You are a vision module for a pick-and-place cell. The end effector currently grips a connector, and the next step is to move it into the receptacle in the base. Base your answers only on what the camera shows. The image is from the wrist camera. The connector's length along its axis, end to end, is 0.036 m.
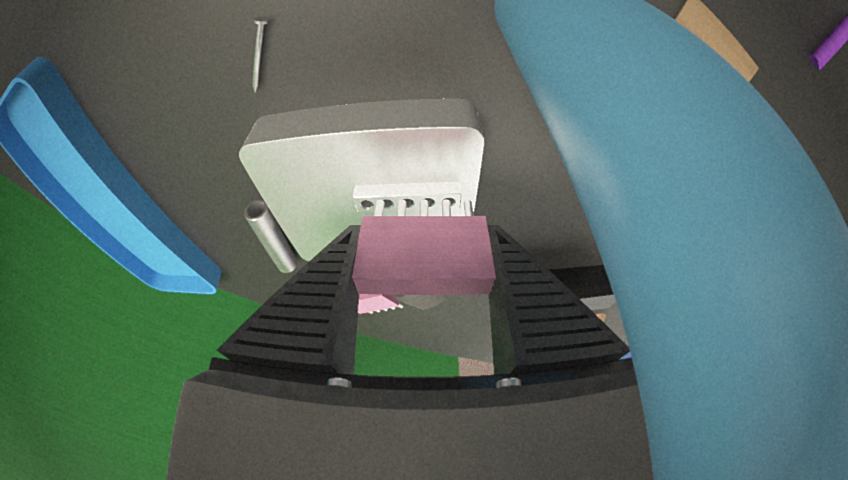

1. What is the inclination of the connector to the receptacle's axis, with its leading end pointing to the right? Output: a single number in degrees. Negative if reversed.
+1
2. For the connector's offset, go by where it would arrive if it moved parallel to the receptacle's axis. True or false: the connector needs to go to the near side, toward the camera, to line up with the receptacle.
False
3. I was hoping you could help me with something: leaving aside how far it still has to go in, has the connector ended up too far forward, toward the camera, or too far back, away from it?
forward
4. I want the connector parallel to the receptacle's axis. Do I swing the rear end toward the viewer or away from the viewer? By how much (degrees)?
away, 7 degrees
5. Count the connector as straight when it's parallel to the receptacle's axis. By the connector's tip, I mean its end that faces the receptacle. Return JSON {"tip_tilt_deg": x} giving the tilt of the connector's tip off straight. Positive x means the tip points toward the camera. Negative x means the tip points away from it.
{"tip_tilt_deg": -7}
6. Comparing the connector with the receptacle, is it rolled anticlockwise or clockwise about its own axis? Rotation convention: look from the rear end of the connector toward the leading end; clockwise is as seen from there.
clockwise
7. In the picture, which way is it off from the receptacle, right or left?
right
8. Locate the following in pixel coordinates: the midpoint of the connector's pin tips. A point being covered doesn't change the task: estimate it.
(424, 202)
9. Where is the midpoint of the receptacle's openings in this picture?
(407, 203)
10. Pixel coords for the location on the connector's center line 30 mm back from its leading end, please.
(424, 271)
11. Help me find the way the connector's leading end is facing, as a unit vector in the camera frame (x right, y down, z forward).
[0.00, -0.77, 0.64]
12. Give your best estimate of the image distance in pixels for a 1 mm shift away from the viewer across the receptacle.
1.6
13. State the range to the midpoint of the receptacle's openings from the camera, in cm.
12.3 cm
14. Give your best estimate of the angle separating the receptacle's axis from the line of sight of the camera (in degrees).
50 degrees
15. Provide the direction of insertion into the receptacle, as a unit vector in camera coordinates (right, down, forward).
[-0.01, -0.84, 0.54]
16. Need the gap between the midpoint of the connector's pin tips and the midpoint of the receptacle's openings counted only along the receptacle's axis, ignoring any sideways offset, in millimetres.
4.5 mm
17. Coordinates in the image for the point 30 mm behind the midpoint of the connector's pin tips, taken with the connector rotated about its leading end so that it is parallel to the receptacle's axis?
(425, 277)
